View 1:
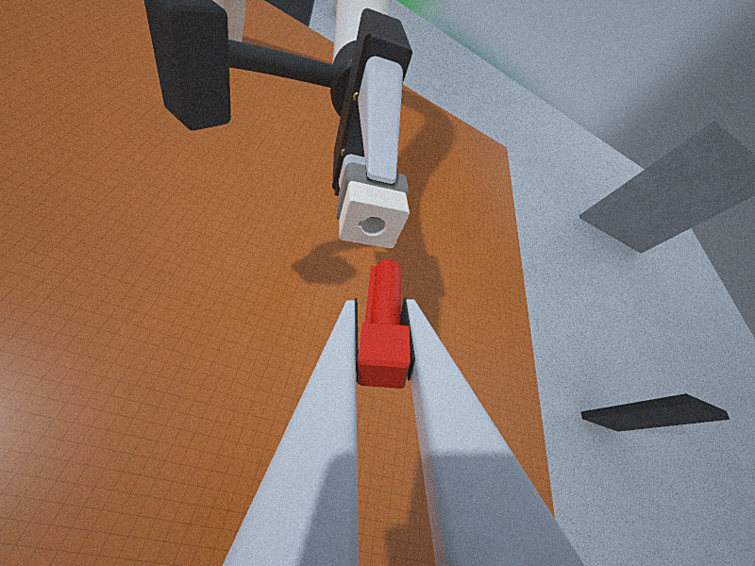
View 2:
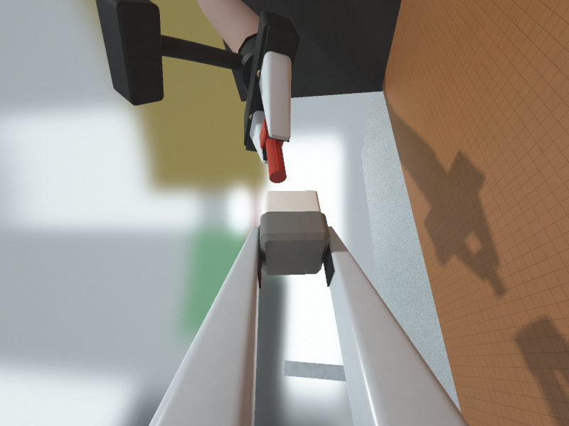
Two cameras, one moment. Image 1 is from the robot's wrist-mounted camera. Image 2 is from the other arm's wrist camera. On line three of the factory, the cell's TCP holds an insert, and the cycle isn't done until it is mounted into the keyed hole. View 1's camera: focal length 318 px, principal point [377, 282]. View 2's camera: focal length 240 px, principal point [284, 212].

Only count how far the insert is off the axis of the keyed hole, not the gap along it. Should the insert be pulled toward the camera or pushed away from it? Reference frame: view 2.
pulled

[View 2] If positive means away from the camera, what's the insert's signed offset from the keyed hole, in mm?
+2.4 mm

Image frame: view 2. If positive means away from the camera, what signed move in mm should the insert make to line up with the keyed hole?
-2.4 mm

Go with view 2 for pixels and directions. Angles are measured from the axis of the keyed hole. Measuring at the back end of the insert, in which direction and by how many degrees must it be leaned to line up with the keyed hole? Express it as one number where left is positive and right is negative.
-3.9°

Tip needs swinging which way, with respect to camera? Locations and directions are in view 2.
Toward the camera.

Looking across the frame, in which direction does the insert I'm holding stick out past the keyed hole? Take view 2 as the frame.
To the left.

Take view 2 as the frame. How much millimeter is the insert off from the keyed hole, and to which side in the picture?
5.2 mm to the left

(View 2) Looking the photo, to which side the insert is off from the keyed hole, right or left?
Left
